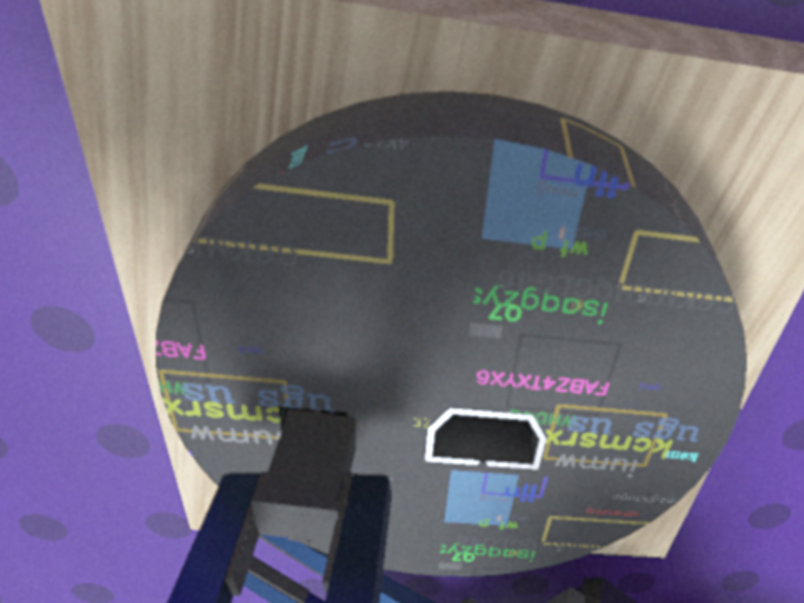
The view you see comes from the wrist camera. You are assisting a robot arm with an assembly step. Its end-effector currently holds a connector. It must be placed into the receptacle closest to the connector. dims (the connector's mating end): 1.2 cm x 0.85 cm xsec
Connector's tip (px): (323, 428)
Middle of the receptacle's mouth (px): (313, 425)
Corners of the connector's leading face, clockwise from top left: (289, 408), (356, 417), (356, 448), (292, 440)
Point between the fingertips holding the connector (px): (310, 480)
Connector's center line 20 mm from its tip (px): (298, 515)
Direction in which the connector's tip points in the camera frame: [0.02, -0.73, 0.68]
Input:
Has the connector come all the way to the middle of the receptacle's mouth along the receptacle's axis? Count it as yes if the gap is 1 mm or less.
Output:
Yes
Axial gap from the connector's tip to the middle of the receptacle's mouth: 0.6 mm
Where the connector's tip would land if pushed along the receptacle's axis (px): (324, 426)
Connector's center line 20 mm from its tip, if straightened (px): (305, 514)
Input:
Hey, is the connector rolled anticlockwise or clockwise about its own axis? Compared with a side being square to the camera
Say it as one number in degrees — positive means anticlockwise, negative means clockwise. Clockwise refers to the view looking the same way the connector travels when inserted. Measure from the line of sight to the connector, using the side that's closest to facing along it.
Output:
12
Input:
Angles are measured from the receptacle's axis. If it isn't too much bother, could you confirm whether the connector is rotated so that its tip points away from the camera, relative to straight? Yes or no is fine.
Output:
No
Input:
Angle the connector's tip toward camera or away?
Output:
away
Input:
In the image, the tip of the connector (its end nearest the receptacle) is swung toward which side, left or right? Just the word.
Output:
right
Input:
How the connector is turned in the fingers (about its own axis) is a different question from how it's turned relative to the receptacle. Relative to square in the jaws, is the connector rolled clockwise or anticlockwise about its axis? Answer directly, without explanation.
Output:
Clockwise
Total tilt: 4°
